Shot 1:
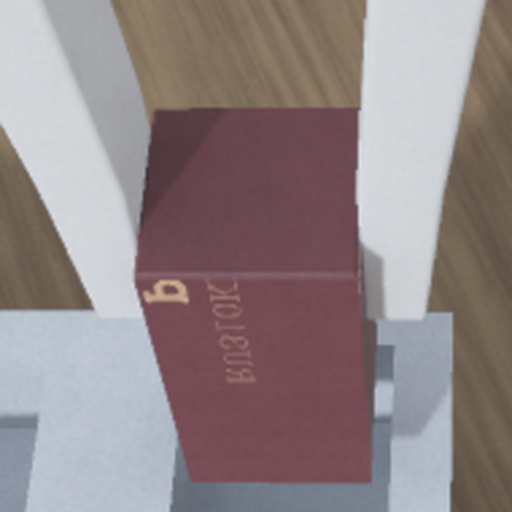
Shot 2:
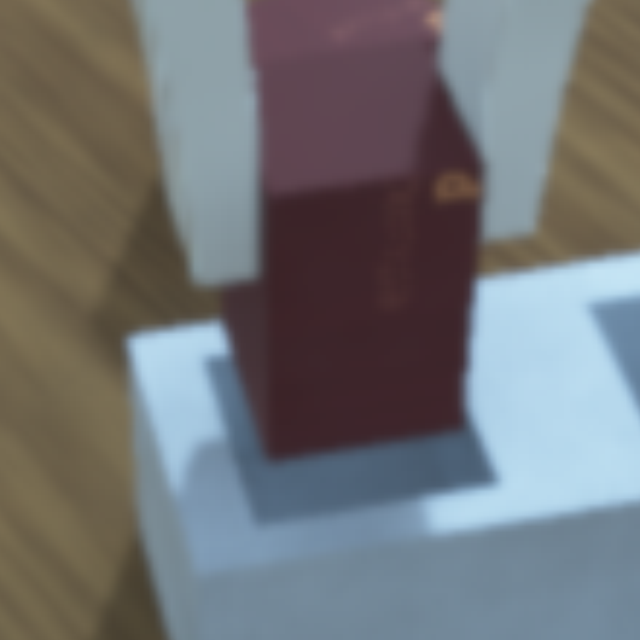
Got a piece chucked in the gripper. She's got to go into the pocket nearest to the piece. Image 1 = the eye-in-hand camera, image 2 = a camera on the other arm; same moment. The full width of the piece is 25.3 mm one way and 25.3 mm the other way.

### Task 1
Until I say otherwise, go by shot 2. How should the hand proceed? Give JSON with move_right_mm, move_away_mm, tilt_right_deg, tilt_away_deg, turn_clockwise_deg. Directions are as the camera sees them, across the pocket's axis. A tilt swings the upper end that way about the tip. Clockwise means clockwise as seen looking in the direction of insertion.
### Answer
{"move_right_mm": 1.0, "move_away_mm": -0.1, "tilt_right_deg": 0, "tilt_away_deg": 0, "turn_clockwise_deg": 0}
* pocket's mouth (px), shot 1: x=284, y=433
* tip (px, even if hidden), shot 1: x=286, y=409
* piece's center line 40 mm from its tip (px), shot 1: x=254, y=207
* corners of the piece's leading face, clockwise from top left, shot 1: x=208, y=339, x=373, y=339, x=368, y=482, x=195, y=481
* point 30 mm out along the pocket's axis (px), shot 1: x=262, y=299
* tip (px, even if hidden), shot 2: x=339, y=381
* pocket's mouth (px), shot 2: x=346, y=419
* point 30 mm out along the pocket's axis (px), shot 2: x=352, y=243
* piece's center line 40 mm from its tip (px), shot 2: x=348, y=134
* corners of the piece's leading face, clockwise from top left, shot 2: x=226, y=333, x=406, y=304, x=459, y=431, x=269, y=463
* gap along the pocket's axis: 7 mm
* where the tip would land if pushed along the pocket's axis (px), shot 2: x=338, y=418
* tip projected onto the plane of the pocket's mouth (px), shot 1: x=290, y=435
